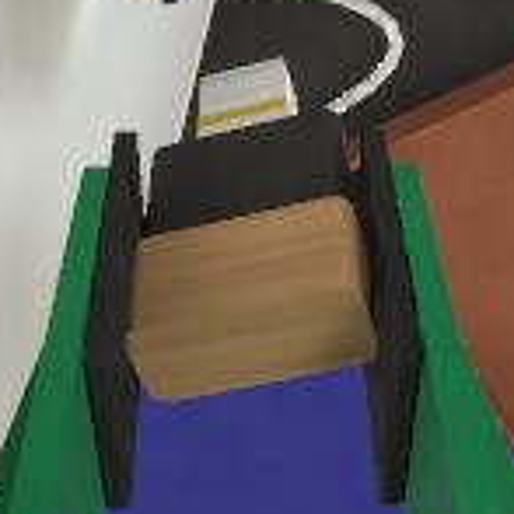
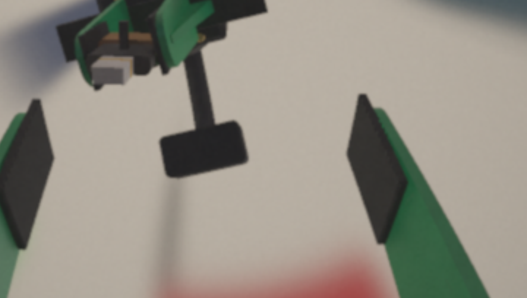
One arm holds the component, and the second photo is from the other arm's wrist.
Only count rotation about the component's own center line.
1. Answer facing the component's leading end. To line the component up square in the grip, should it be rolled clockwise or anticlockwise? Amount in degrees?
15° anticlockwise
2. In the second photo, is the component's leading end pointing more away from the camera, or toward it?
toward
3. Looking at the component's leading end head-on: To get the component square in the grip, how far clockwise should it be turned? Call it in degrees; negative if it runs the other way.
-15
